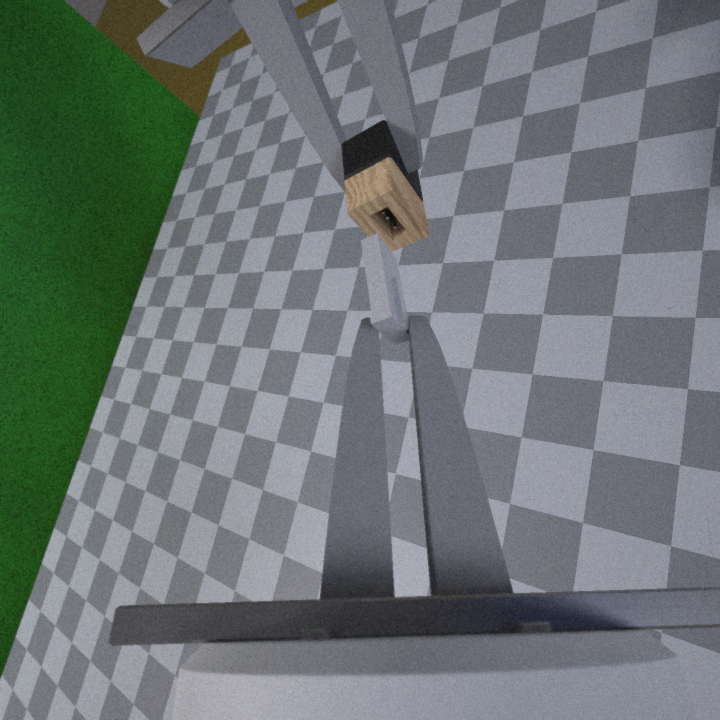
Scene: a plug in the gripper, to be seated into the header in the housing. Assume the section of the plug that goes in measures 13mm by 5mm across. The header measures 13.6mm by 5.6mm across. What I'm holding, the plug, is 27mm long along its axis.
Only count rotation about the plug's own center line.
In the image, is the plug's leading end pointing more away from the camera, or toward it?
away
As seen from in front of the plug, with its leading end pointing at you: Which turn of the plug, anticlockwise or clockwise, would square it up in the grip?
anticlockwise
